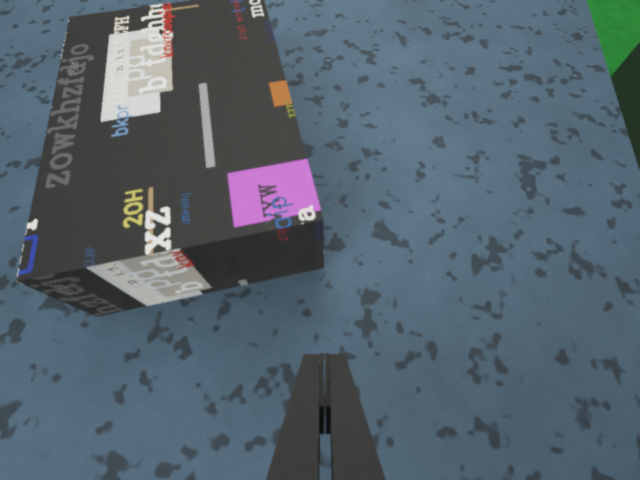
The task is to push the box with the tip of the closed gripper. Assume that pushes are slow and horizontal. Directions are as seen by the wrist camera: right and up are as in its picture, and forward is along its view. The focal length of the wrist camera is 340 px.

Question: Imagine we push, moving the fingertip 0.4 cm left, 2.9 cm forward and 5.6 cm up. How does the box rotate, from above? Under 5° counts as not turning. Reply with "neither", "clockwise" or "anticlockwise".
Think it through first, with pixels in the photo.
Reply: The push goes from (324, 365) to (311, 185).
In the photo, it goes mostly up.
The center of mass is at (188, 134).
The push's line passes right of the center of mass.
Pushing up, right of the center of mass, turns it counterclockwise.
Answer: anticlockwise

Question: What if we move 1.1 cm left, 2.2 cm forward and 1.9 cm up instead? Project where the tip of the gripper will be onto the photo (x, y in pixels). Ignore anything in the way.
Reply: (292, 287)

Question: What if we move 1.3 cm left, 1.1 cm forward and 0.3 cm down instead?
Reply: (281, 363)
